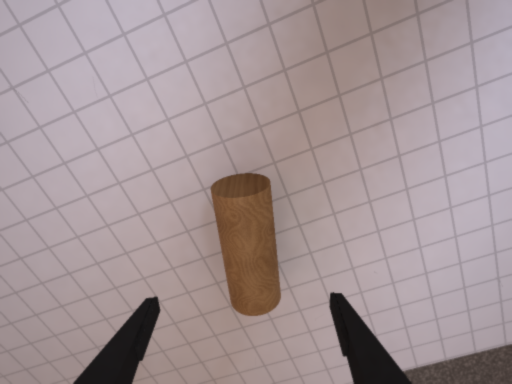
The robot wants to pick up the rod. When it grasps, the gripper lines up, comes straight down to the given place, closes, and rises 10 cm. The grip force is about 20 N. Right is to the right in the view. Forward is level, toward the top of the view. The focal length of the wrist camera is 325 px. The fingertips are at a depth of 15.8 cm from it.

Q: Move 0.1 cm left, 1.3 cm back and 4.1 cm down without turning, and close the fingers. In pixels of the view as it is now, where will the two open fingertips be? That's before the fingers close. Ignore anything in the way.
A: (178, 270) and (312, 267)

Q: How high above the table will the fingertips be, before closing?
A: 4.4 cm

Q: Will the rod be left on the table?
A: Yes
